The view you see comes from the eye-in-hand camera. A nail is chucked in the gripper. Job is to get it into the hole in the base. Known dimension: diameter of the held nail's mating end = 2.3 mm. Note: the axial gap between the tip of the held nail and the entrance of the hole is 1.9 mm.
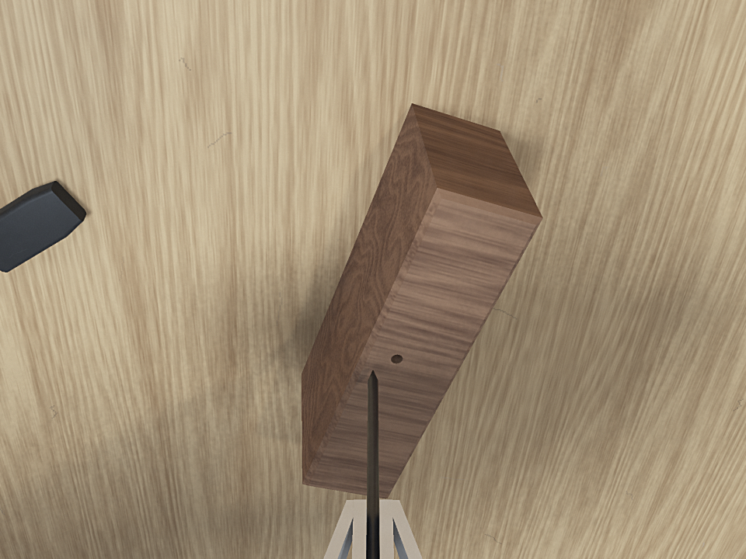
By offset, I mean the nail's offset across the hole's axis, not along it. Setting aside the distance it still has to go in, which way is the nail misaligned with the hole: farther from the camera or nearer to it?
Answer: Farther
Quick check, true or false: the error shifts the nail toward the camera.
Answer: False
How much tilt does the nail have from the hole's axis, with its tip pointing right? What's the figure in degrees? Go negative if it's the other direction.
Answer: 4
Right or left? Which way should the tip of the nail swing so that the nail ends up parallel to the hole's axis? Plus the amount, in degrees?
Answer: 4 degrees left
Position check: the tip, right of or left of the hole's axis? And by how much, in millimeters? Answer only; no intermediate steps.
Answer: 5.5 mm left
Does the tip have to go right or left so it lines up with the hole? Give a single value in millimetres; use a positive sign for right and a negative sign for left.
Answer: 5.5
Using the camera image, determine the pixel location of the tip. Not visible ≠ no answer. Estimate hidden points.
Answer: (372, 370)
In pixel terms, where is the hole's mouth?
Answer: (396, 359)
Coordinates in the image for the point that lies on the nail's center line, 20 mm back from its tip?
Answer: (372, 438)
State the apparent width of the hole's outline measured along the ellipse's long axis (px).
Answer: 12
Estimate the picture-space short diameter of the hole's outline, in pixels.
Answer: 9
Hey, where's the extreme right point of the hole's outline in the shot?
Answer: (402, 358)
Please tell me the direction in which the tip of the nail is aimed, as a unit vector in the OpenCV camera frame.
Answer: [0.00, -0.57, 0.82]
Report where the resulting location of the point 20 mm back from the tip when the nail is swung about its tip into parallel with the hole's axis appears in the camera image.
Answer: (381, 440)
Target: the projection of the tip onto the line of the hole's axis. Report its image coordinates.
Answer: (397, 365)
